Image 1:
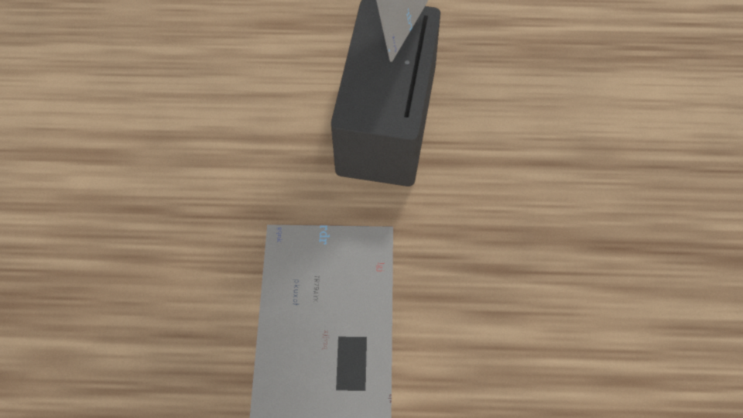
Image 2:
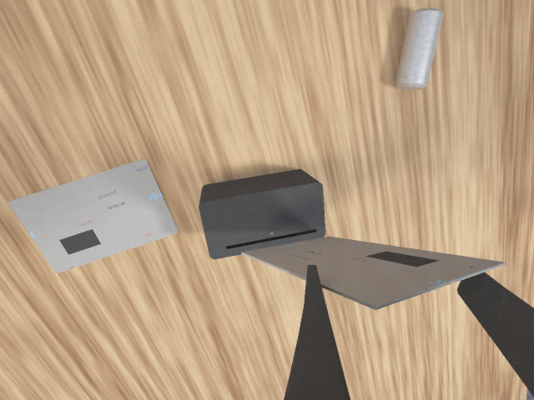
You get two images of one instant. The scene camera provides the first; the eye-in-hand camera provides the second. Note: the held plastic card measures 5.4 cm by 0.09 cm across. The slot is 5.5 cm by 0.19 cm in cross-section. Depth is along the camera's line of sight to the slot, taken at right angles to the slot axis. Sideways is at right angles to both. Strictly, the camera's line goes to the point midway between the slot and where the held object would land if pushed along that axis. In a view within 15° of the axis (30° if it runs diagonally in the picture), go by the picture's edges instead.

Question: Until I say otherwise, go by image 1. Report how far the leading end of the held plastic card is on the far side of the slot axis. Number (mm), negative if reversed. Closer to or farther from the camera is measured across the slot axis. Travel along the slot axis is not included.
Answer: 7
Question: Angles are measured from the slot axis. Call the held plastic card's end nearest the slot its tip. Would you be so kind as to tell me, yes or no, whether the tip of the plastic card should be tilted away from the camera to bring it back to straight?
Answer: Yes
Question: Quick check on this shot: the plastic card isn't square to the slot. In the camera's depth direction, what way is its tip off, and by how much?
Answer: Toward the camera, 21°
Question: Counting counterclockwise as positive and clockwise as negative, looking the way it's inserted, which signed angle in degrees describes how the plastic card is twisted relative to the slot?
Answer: -7°
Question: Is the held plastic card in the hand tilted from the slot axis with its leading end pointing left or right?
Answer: Right
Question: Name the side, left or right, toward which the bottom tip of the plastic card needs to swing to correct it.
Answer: left
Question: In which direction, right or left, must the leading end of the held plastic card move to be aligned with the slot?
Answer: Right
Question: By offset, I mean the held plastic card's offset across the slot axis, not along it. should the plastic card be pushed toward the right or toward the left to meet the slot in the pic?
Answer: toward the right
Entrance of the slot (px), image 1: (416, 64)
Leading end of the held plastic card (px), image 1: (412, 26)
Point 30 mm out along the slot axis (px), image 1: (419, 16)
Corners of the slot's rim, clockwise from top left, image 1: (423, 15), (427, 16), (408, 116), (404, 115)
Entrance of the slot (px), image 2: (272, 239)
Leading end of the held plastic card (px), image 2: (288, 244)
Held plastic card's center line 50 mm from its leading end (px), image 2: (354, 259)
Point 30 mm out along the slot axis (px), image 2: (283, 265)
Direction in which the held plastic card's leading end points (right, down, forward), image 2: [-0.43, 0.00, 0.90]
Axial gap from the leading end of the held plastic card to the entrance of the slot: 16 mm
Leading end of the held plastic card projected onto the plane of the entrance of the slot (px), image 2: (281, 232)
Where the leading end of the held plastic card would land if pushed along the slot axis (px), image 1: (410, 51)
